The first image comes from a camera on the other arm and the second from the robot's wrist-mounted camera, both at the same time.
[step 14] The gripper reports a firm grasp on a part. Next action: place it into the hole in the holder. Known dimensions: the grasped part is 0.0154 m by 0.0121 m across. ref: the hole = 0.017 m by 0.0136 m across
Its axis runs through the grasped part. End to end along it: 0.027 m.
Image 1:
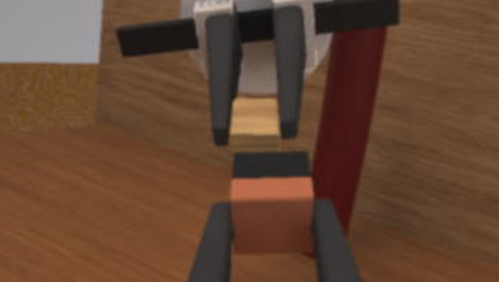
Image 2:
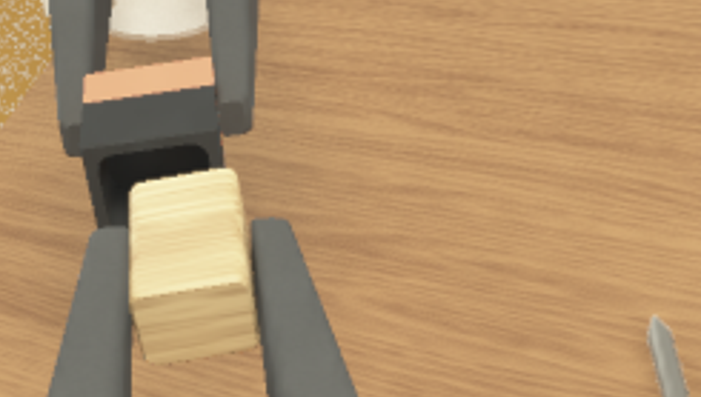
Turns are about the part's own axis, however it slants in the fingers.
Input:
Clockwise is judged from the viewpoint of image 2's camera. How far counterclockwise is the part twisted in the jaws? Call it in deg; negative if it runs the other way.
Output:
7.9
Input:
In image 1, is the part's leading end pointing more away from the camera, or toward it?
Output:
Toward
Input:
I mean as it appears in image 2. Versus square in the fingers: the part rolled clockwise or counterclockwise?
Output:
Counterclockwise
